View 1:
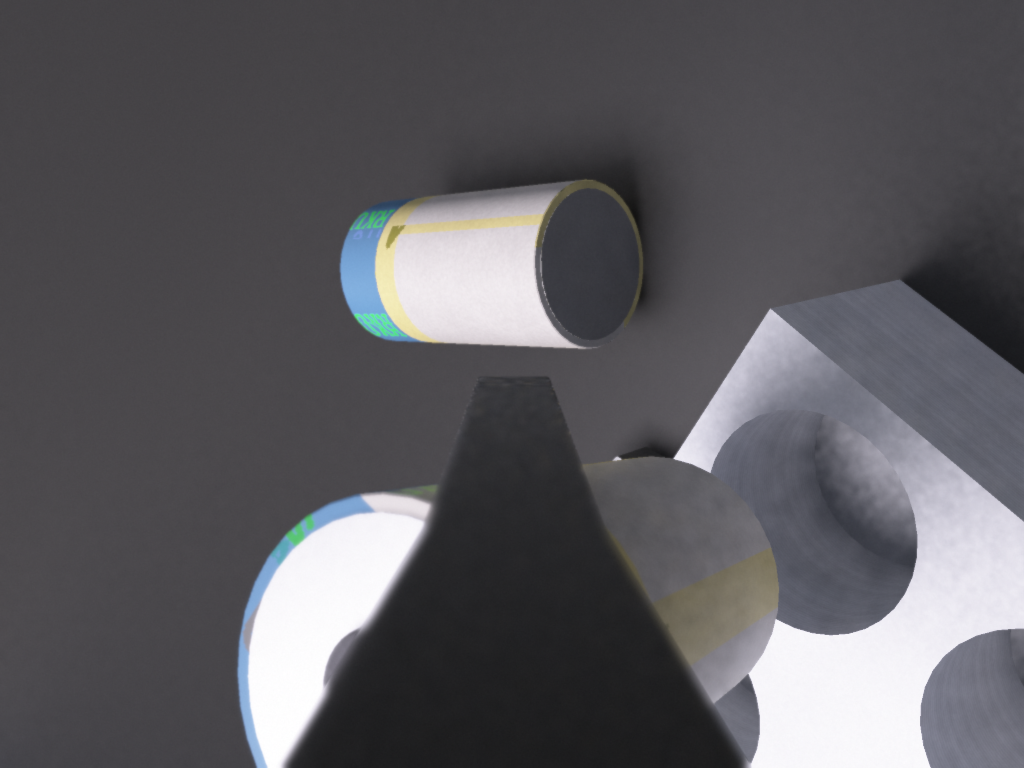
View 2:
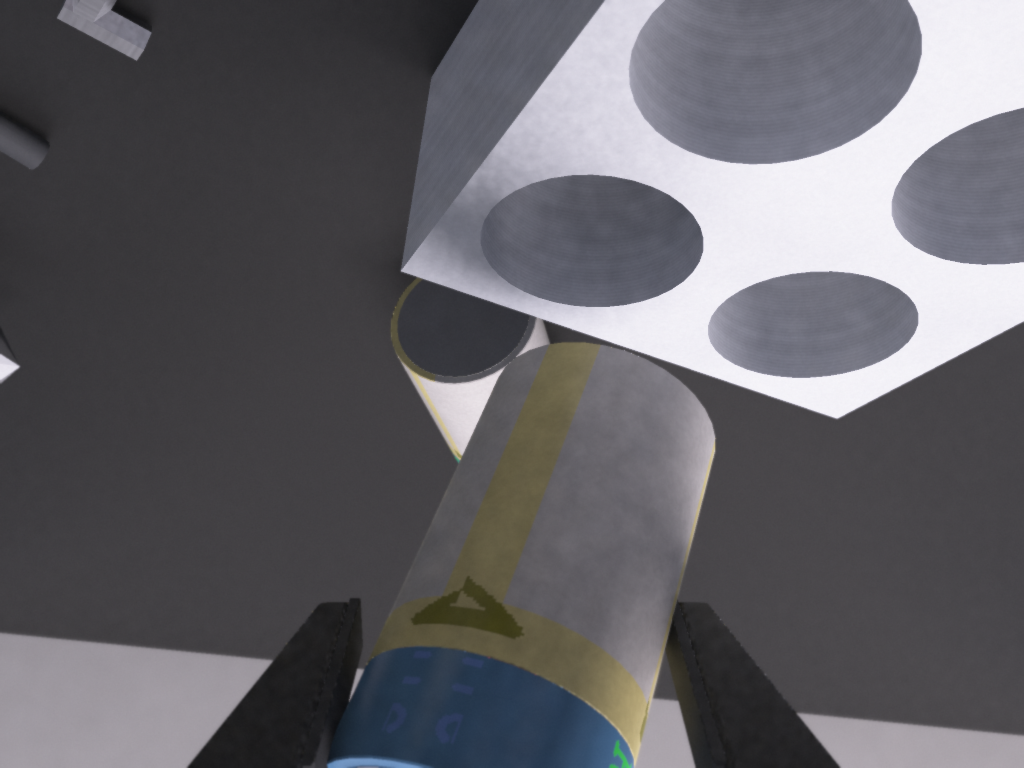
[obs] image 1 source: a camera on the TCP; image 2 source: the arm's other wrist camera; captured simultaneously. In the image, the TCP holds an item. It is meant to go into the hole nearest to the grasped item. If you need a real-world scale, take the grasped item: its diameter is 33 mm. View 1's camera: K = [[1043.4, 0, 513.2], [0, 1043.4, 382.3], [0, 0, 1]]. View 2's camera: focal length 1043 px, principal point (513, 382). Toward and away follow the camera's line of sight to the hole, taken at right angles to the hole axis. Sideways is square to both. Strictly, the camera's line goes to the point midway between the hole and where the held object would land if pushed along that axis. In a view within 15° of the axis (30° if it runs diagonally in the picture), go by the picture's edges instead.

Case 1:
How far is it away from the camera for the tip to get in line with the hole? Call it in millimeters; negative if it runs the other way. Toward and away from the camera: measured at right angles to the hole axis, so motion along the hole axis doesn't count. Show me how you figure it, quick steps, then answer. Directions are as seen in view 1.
View 1: tip at (655, 580), hole at (804, 522)
View 2: tip at (602, 424), hole at (590, 247)
Let g be the gap along the axis, d the offset away from view 1's camera, and s the offset downward in view 1
s ≈ -2.1 mm
In view 1 it looks 20.6 mm out along the axis: 0.56 g + 0.83 d + 0.01 s = 20.6
In view 2 it looks 25.3 mm out along the axis: 0.81 g + 0.45 d - 0.38 s = 25.3
Solving: g = 26.3 mm, d = 7.1 mm
Answer: -7.1

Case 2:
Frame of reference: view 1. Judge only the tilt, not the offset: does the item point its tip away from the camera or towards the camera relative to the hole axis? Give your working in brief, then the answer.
Tip at (655, 580)
10 mm back along its center line: (626, 592)
If it were straight, that would be at (608, 604)
The difference has a component of 18.8 px towards the camera
At about 5.68 px/mm, that's 18.8 / 5.68 = 3.3 mm
Its tail end leans asin(3.3 / 10) = 19° that way, so its tip points away from the camera
Answer: away
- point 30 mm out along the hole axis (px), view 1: (683, 585)
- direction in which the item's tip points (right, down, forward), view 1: [0.48, 0.01, 0.88]
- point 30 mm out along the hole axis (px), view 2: (581, 424)
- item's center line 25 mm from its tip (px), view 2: (552, 564)
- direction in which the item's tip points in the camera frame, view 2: [0.31, -0.70, 0.64]
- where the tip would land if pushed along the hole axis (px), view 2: (608, 273)
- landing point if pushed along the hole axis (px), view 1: (761, 528)
